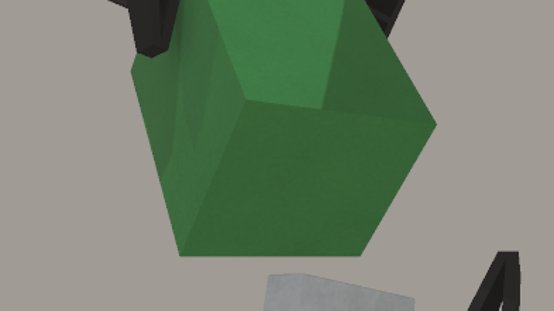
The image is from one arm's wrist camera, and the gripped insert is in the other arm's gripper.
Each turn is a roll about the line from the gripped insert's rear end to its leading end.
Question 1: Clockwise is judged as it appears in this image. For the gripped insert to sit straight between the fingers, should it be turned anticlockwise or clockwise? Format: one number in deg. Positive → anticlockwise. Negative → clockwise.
-15

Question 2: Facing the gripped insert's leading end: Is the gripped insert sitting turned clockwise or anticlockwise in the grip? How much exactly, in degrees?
anticlockwise, 15°

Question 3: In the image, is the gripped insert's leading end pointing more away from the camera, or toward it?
toward
